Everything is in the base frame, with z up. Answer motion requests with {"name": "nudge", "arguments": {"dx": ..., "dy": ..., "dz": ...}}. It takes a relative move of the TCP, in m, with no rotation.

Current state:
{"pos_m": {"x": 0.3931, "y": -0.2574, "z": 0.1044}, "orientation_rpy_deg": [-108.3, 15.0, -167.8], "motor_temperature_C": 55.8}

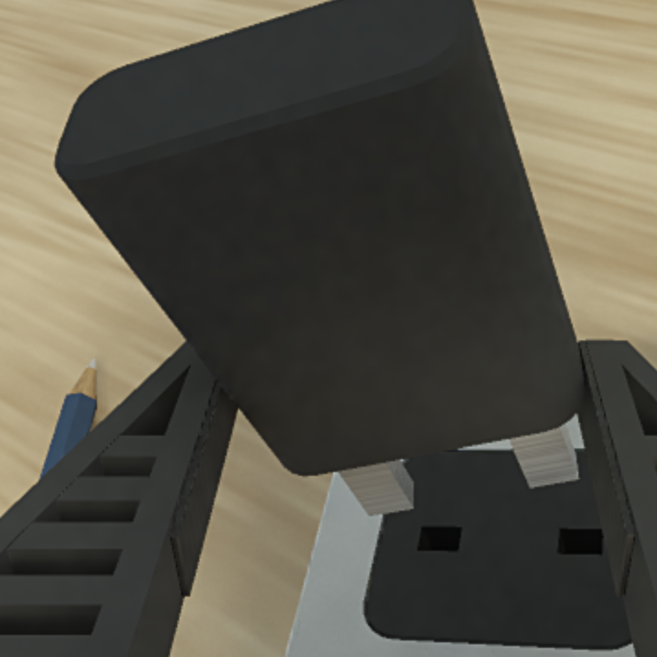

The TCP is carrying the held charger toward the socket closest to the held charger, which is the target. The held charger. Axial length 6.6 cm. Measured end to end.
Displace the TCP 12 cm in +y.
{"name": "nudge", "arguments": {"dx": 0.0000, "dy": 0.1200, "dz": 0.0000}}
